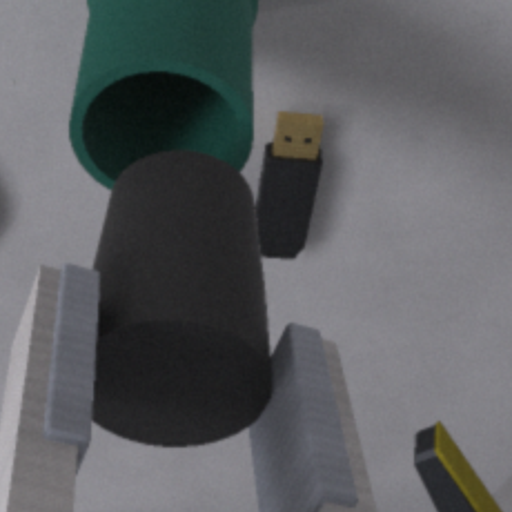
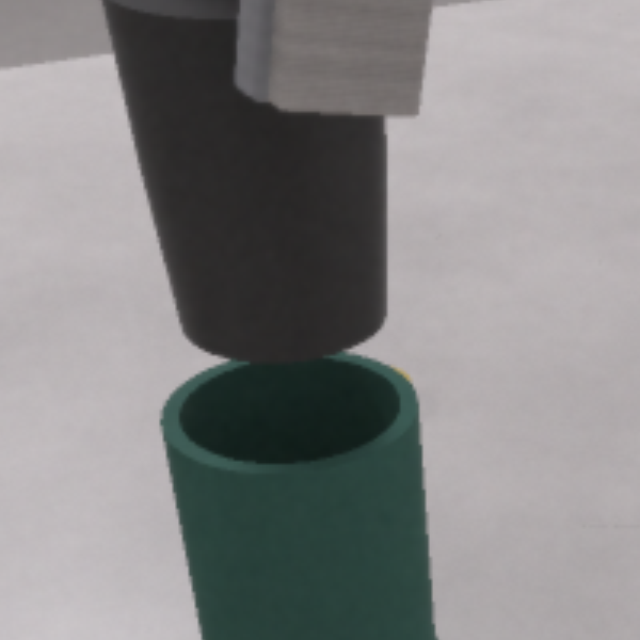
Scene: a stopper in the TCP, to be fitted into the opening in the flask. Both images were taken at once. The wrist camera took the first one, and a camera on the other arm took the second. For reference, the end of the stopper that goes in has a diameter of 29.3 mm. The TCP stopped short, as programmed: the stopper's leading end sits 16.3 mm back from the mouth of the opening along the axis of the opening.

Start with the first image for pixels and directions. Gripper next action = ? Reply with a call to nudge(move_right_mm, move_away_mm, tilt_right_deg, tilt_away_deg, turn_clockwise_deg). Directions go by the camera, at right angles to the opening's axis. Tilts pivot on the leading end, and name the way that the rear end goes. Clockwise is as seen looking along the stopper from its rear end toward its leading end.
nudge(-4.8, -2.6, 0, 0, 0)
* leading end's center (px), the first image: (182, 206)
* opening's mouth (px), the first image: (161, 136)
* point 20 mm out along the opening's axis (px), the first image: (155, 207)
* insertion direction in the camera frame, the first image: [0.00, -0.67, 0.74]
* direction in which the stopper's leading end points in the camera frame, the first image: [0.00, -0.67, 0.74]
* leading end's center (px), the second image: (285, 316)
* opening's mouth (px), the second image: (291, 407)
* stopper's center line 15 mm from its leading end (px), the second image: (270, 204)
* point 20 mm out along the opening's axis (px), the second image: (273, 272)
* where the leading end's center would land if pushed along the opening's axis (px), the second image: (299, 426)
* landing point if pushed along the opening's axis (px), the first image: (185, 148)

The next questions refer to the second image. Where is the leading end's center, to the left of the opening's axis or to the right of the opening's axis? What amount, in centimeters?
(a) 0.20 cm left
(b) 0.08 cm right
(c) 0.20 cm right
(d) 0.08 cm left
b

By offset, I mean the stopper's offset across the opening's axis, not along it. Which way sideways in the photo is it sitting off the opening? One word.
right

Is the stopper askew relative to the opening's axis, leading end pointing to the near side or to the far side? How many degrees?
0.0 degrees
